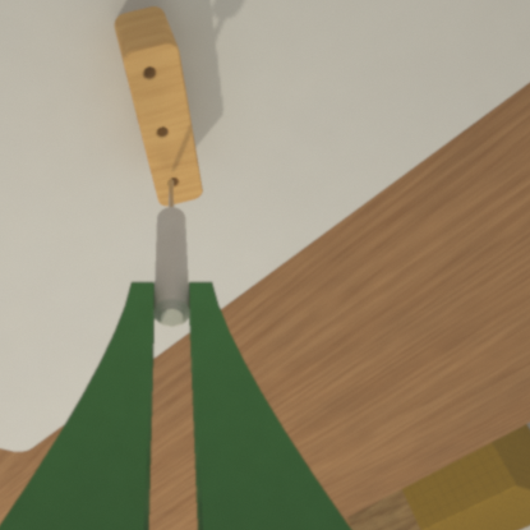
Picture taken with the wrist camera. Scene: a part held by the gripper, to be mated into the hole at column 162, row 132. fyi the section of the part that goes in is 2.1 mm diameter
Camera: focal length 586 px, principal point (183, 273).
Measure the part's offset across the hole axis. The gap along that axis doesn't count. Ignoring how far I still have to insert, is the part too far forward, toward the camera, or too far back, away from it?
It's too far back.

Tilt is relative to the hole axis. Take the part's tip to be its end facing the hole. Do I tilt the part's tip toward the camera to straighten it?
Yes.

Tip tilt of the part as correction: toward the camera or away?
As correction, the tip should be tilted 15° toward the camera.

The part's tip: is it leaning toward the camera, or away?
away

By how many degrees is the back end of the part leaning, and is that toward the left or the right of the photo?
7°, toward the left.

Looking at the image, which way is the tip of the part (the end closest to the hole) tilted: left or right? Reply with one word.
right

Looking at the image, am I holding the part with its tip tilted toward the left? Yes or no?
No
